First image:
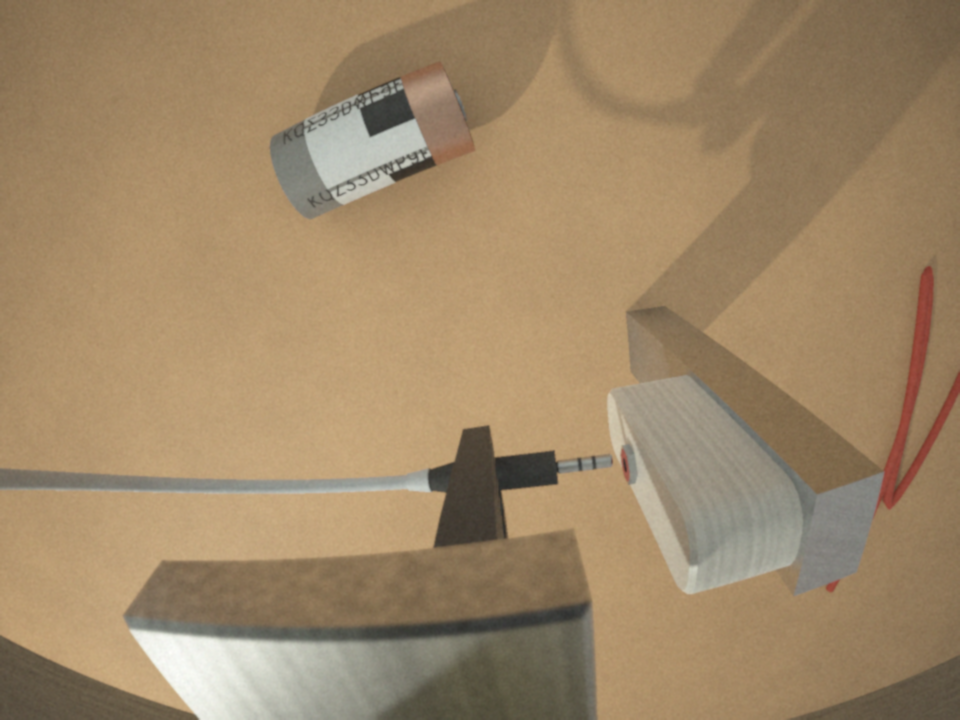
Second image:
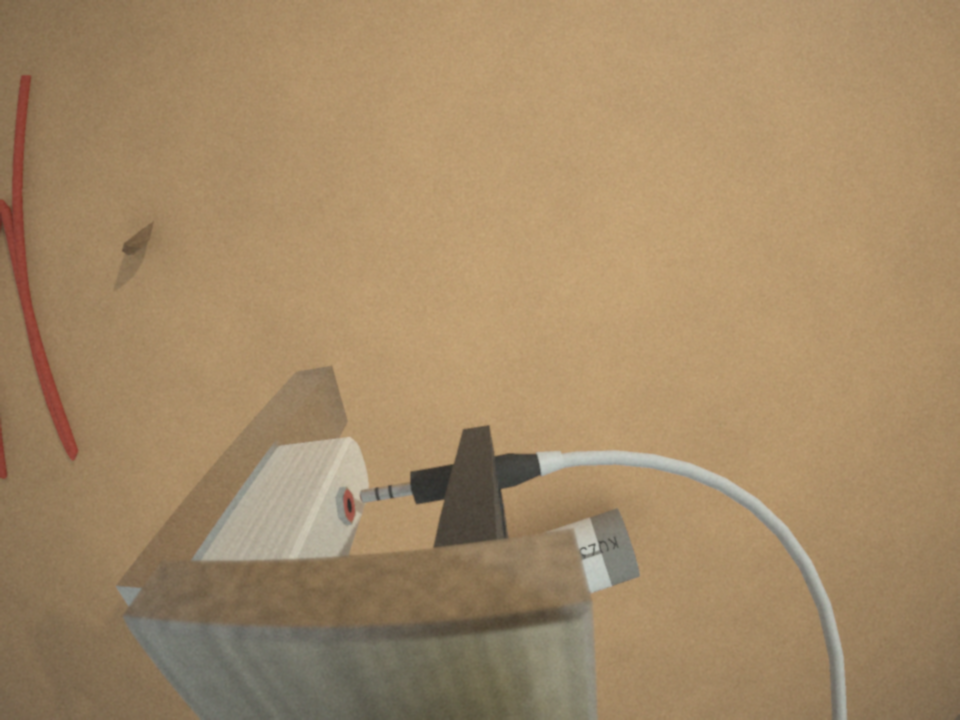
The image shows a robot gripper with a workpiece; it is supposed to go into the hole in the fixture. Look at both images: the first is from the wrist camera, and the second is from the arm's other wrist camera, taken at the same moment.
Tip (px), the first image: (612, 460)
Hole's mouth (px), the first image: (625, 465)
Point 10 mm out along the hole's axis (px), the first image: (585, 472)
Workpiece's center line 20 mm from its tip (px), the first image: (532, 470)
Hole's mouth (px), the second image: (349, 505)
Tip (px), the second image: (360, 496)
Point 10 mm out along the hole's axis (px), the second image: (387, 501)
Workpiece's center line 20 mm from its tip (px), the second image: (436, 484)
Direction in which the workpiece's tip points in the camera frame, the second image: [-0.98, 0.19, -0.04]
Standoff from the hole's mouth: 2.4 mm
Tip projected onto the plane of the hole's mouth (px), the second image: (352, 497)
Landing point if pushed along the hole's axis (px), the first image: (621, 458)
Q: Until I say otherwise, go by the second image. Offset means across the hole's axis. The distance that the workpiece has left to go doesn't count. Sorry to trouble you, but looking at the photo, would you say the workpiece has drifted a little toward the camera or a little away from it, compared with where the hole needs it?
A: away
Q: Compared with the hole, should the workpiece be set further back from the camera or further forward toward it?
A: Further forward
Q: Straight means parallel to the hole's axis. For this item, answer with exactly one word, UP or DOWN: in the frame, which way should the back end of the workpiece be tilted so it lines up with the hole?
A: DOWN
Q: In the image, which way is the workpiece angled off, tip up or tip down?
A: Tip down
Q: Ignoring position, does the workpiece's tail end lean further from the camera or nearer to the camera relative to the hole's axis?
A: Further
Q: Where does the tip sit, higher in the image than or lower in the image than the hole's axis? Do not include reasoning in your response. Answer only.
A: Higher
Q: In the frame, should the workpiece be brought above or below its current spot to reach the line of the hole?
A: Below
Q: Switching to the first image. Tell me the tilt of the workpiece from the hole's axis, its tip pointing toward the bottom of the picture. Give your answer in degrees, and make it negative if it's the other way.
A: +3
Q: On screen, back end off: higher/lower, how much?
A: Higher, 3°
